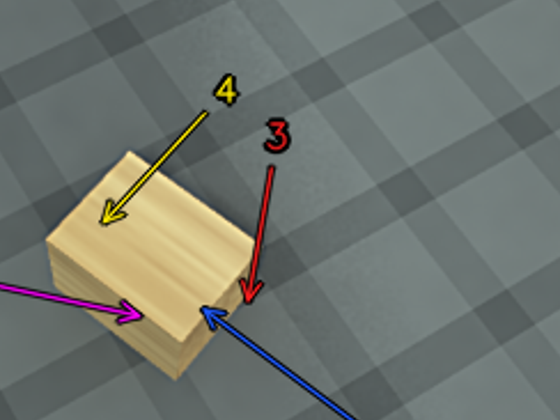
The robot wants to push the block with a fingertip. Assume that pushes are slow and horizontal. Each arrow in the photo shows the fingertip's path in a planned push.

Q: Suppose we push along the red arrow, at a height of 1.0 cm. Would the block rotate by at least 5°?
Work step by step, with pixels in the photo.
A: The push goes from (271, 167) to (248, 300).
In the photo, it goes mostly down.
The center of mass is at (152, 267).
The push's line passes right of the center of mass.
Pushing down, right of the center of mass, turns it clockwise.
Answer: Yes.
